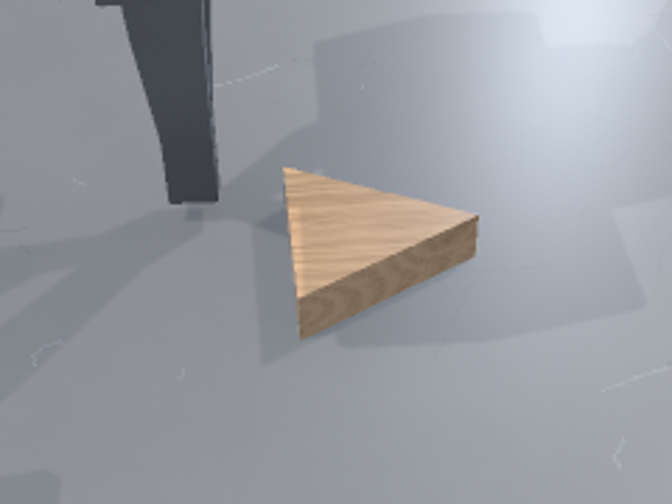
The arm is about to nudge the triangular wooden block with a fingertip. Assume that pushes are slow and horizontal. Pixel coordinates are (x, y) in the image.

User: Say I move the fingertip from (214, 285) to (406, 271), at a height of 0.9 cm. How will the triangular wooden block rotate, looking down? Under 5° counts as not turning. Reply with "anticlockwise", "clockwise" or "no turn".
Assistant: anticlockwise
